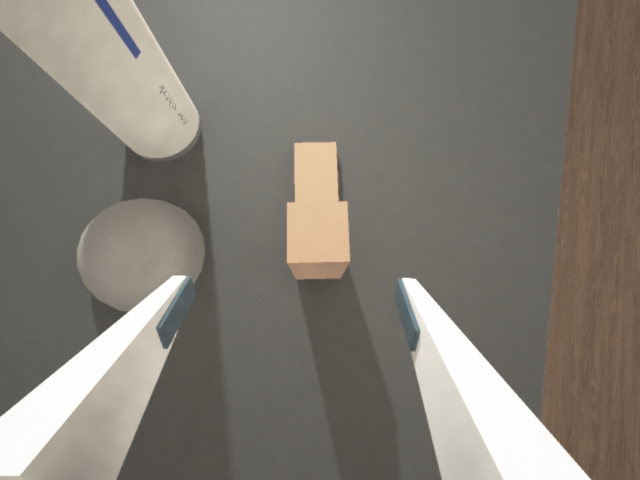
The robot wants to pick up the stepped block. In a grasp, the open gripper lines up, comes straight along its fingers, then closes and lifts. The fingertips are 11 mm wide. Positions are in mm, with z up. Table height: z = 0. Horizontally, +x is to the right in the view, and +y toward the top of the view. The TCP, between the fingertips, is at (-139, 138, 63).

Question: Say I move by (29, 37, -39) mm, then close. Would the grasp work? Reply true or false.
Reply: true

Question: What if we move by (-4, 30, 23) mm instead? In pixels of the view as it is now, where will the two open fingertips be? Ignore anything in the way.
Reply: (169, 200) and (395, 203)

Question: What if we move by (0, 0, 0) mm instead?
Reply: (193, 285) and (395, 287)

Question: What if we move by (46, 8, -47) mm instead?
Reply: (304, 280) and (453, 282)

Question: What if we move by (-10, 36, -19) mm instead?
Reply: (195, 219) and (363, 221)
